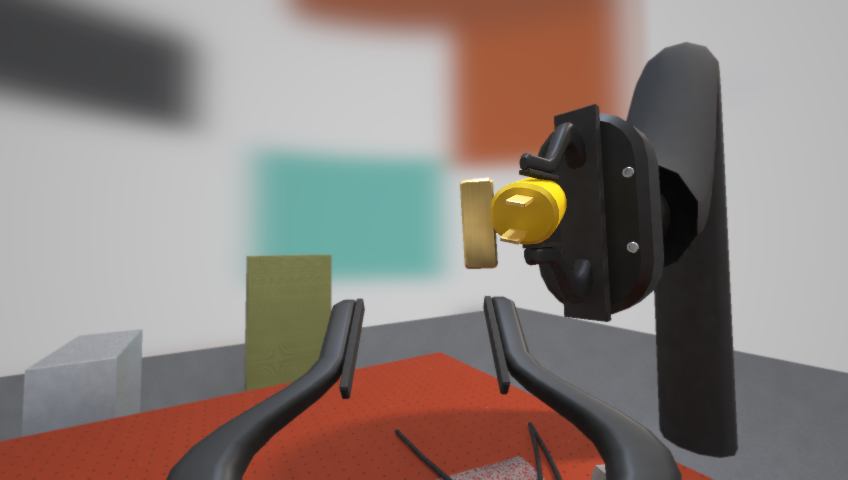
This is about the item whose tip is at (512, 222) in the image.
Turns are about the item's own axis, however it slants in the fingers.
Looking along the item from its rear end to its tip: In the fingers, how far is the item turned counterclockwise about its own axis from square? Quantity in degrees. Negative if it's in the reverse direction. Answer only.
15.0

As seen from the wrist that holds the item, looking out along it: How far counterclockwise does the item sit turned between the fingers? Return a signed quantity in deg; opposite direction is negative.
15.0
